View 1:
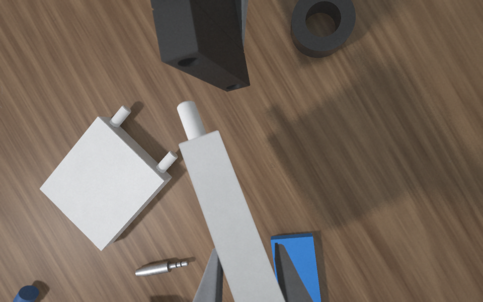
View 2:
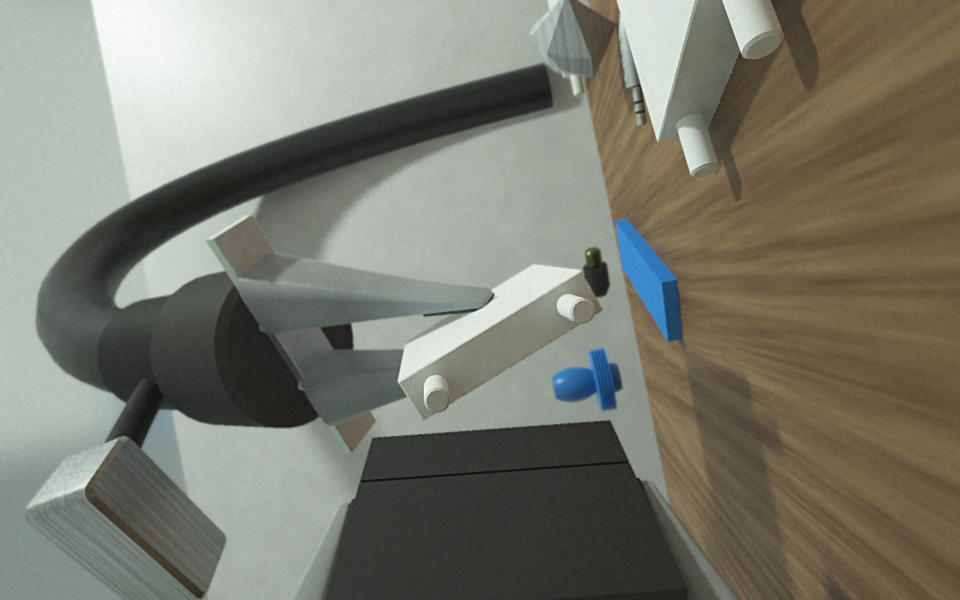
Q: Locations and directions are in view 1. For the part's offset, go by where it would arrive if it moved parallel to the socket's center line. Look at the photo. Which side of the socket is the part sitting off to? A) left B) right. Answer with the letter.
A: A

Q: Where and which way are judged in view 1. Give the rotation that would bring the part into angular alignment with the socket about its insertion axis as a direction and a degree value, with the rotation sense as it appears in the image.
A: anticlockwise 25.9 deg

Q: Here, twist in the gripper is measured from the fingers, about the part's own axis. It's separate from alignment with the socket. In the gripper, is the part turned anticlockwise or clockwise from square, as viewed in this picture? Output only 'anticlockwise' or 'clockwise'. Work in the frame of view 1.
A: clockwise

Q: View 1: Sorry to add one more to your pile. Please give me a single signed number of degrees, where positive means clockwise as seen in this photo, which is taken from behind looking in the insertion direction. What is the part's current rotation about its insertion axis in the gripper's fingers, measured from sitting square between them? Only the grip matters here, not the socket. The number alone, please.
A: 6.3

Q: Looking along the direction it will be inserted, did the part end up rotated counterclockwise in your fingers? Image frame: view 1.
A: No

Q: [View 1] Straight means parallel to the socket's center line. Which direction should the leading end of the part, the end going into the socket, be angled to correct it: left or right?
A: right

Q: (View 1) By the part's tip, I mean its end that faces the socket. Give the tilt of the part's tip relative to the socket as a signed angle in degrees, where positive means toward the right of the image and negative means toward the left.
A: -10.2°

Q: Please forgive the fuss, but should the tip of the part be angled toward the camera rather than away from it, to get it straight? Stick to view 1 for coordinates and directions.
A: Yes

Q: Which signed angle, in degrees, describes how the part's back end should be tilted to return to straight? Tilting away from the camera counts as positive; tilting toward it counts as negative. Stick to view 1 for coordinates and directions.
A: +10.8°

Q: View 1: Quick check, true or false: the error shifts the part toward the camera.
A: False

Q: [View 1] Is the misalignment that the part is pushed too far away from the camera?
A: Yes
